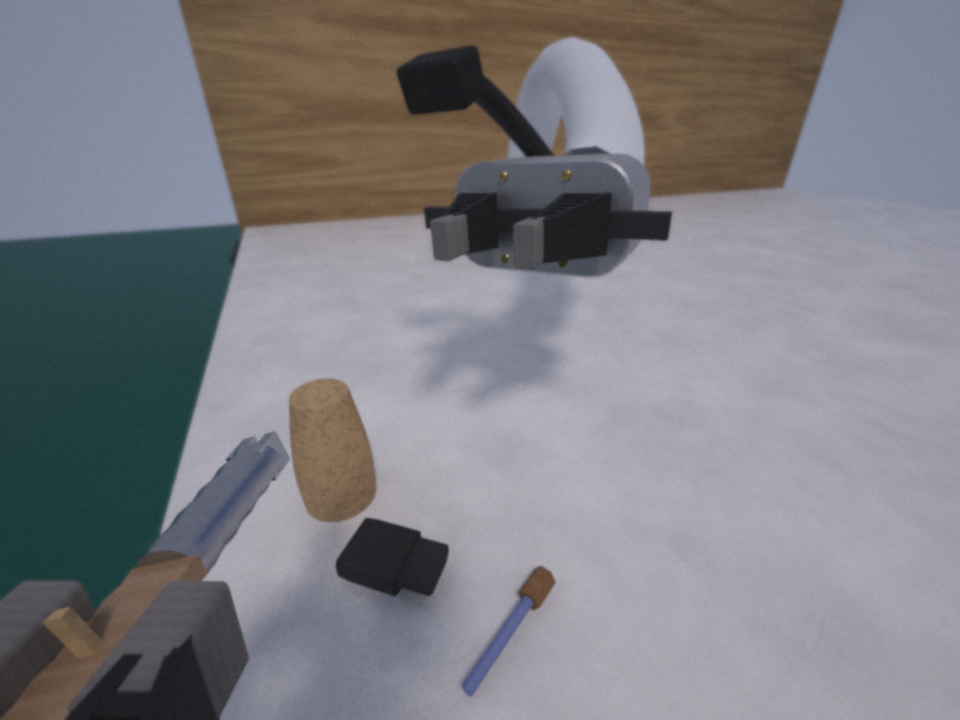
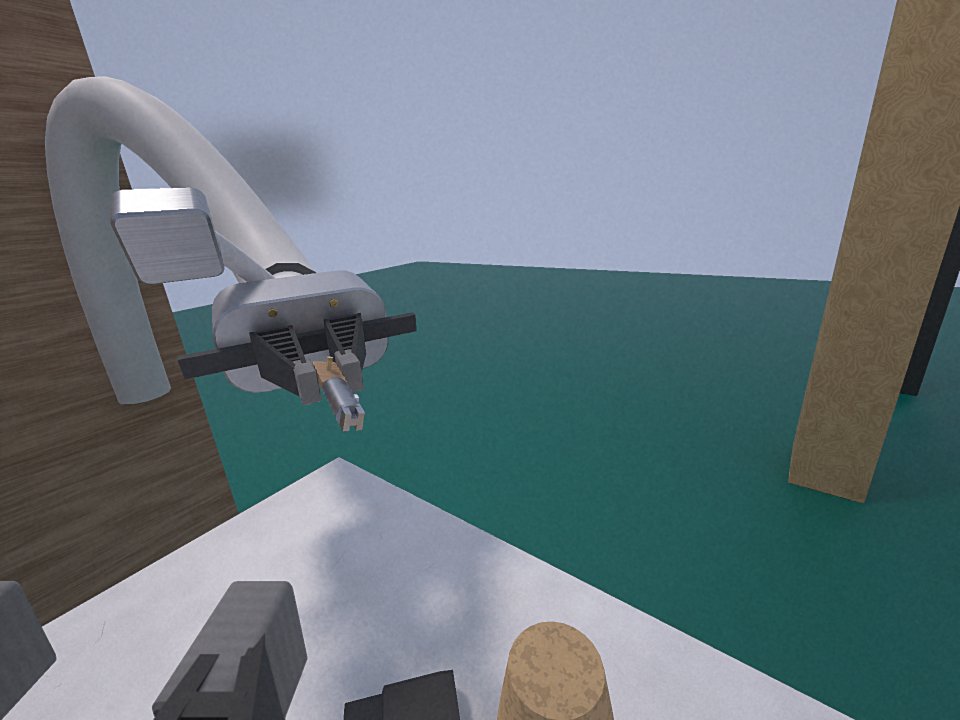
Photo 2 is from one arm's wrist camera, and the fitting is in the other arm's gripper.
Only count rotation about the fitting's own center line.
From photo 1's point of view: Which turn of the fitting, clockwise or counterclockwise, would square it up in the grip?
clockwise
